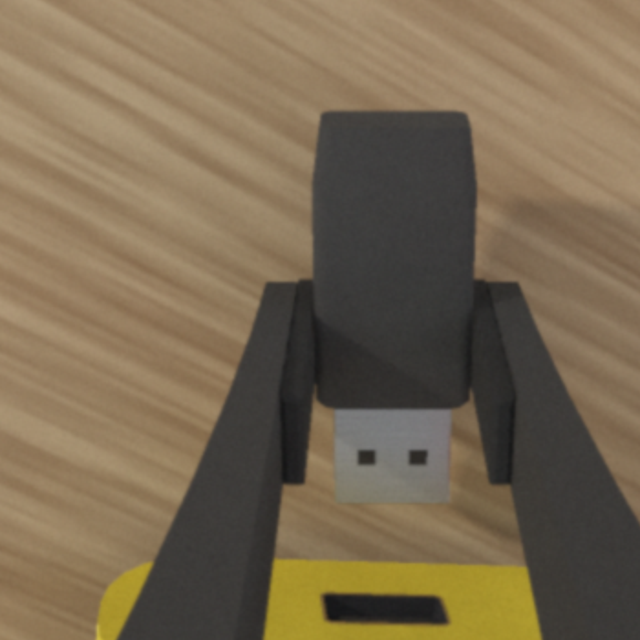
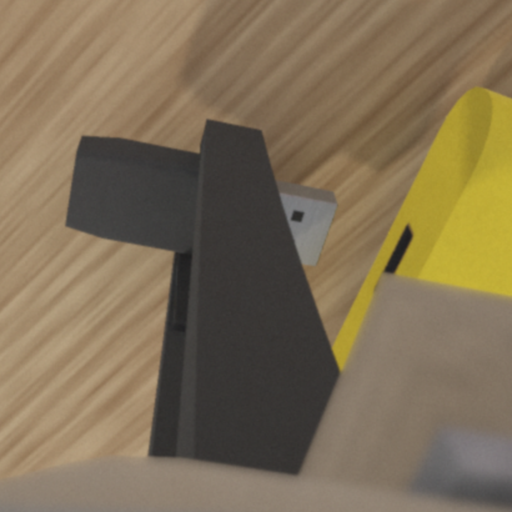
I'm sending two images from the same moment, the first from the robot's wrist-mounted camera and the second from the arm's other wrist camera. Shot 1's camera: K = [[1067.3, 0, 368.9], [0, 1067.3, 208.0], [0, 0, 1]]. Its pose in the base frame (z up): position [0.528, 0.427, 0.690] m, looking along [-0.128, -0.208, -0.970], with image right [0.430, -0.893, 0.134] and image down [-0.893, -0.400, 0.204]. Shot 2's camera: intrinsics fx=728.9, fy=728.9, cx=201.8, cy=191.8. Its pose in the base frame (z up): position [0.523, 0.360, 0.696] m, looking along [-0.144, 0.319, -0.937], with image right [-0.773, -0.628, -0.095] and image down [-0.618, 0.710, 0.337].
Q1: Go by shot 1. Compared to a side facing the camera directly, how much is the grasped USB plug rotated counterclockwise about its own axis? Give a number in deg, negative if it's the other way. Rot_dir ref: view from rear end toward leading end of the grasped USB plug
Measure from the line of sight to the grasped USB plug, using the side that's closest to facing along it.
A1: 1

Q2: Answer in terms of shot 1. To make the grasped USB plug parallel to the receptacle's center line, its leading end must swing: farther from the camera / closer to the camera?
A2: closer

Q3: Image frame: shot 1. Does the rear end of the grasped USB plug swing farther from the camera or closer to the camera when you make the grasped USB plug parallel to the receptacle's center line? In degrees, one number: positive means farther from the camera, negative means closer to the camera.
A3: 9

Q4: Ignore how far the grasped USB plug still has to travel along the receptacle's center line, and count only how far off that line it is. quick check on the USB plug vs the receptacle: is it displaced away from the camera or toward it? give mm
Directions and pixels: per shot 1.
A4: away from the camera, 4 mm

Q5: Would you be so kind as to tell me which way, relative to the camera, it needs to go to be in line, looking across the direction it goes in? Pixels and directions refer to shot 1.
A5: Toward the camera

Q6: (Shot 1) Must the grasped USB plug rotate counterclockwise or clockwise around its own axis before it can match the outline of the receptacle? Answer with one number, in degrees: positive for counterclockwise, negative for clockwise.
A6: 7

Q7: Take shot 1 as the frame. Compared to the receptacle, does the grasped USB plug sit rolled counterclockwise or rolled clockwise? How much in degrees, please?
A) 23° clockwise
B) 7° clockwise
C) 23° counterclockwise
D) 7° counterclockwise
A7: B
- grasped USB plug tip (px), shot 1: [391, 492]
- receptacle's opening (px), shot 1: [384, 609]
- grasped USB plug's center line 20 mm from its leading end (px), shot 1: [392, 321]
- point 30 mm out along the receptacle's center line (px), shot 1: [418, 335]
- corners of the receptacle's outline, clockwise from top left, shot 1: [322, 593], [439, 596], [449, 624], [327, 622]
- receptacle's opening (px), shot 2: [392, 264]
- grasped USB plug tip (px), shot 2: [325, 229]
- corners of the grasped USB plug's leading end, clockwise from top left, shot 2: [334, 190], [339, 204], [316, 267], [313, 252]
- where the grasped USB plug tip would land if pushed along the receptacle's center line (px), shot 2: [389, 253]
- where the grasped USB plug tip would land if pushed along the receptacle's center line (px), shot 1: [379, 587]
